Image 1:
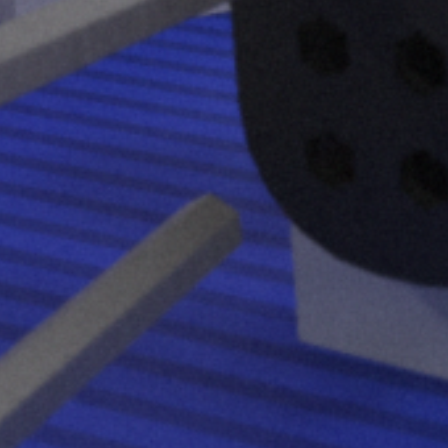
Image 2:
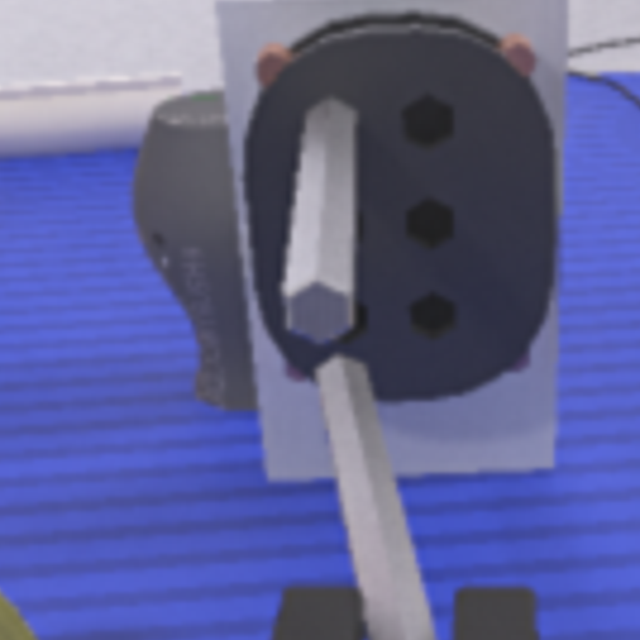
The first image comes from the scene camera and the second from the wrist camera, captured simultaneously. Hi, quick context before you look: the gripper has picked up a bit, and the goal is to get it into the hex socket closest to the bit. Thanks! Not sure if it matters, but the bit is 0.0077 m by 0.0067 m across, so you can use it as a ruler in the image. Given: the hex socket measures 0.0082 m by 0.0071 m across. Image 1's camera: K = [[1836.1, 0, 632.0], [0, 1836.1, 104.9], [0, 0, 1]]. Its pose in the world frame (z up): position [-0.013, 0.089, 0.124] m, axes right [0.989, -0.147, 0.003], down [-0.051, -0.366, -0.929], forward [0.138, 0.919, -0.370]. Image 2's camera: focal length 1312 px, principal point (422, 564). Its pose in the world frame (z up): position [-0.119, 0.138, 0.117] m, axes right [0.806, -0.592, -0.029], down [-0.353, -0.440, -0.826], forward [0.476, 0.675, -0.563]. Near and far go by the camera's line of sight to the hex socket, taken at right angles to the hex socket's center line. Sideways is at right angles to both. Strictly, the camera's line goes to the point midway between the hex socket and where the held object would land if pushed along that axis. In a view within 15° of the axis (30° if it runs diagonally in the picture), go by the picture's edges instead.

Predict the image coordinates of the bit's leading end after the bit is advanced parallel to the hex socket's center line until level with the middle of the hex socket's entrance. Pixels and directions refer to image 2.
(343, 314)
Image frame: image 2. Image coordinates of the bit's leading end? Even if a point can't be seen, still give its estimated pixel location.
(341, 378)
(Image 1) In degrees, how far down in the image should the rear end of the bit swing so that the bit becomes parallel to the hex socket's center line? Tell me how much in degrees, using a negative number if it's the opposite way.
-6
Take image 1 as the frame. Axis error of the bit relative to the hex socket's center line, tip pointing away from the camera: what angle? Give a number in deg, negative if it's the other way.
4
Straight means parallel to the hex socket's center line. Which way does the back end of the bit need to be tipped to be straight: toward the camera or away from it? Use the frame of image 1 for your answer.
The back end needs to be tipped away from the camera.
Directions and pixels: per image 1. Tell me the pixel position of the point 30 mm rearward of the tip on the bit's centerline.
(58, 358)
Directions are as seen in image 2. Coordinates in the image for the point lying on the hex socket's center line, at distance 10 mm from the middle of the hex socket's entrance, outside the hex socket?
(344, 348)
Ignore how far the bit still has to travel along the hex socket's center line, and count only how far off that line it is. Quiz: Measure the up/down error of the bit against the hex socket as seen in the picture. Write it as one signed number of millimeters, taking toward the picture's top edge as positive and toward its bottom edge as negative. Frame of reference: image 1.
+0.8 mm
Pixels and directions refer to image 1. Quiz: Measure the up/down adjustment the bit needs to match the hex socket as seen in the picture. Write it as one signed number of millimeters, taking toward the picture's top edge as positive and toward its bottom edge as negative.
-0.8 mm
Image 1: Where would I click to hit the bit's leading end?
(216, 221)
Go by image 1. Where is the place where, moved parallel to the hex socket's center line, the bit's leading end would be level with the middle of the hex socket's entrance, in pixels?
(328, 152)
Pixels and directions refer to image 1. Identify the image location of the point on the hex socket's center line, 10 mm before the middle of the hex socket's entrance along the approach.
(281, 190)
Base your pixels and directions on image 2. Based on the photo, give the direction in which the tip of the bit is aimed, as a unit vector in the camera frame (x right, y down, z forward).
[-0.16, -0.59, 0.79]
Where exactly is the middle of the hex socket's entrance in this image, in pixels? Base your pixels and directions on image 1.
(330, 159)
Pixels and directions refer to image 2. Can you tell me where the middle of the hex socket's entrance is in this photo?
(344, 320)
